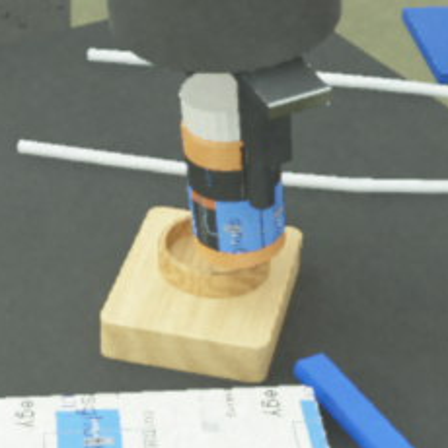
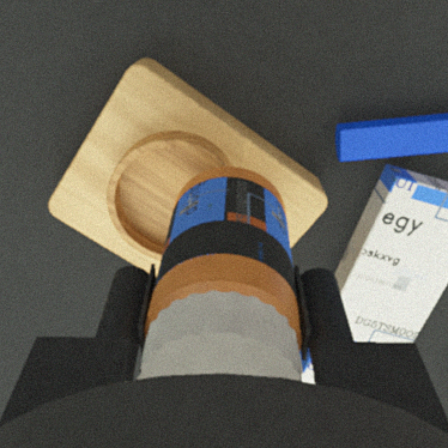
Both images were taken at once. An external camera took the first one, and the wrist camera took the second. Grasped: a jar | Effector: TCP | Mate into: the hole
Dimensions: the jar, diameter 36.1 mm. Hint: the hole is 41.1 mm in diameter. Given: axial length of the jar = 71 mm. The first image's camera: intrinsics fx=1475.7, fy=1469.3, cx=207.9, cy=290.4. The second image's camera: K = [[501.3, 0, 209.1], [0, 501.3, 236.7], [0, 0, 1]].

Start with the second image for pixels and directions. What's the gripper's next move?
Tilt the jar's tail end 8° towards the camera, pivoting on its leading end. Move the jar 19 mm left and 5 mm away from the camera. Then guide it straight in.
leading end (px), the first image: x=240, y=243
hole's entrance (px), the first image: x=215, y=242
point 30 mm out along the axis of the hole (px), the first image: x=218, y=180
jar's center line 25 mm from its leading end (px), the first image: x=236, y=191
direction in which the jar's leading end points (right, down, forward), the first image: [0.08, 0.78, 0.62]
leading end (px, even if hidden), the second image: x=229, y=214
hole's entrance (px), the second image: x=172, y=204
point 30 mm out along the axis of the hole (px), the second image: x=161, y=244
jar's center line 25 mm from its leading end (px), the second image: x=226, y=260
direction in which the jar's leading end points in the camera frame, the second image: [0.06, -0.56, 0.83]
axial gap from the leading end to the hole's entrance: 12 mm
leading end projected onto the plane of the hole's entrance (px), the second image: x=229, y=200
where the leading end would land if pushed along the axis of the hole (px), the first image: x=238, y=268
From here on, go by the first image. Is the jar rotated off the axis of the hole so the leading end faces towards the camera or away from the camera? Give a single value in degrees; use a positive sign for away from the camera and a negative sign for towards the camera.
2
